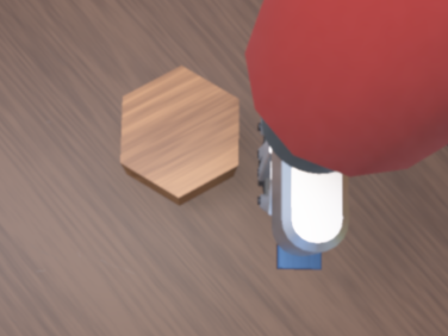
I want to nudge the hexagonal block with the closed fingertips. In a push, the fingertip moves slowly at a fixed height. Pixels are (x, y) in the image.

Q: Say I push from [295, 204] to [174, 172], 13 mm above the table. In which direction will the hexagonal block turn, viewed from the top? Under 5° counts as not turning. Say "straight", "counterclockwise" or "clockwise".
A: clockwise
